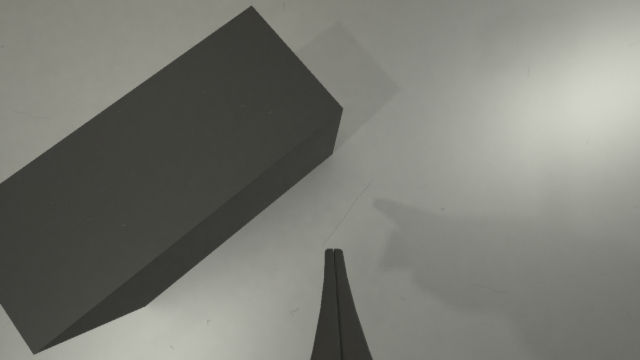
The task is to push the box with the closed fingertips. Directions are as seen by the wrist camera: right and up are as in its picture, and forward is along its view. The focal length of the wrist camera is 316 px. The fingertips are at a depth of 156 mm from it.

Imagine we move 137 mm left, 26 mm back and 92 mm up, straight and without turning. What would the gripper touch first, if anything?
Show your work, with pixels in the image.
Path of the gripper's tip: [333, 251] to [1, 40]
Height above the table: 58 mm to 97 mm
After 48 mm, a finger hits the box at [243, 196].
Answer: The box

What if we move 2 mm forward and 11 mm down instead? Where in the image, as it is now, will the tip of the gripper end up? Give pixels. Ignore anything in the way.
[333, 272]

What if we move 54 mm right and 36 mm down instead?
[443, 323]
